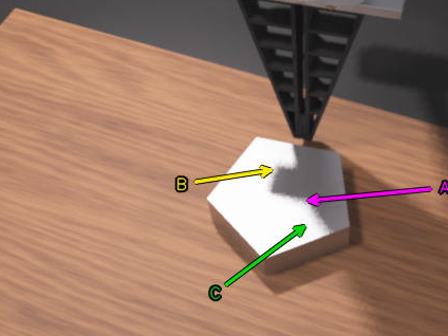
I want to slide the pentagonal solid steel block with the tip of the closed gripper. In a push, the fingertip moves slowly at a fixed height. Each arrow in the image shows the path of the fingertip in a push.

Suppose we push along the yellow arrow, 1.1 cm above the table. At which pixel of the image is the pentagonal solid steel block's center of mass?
[283, 202]

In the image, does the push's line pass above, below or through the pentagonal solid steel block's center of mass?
Above it

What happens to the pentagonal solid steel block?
It slides, and turns clockwise by about 25° (seen from above).
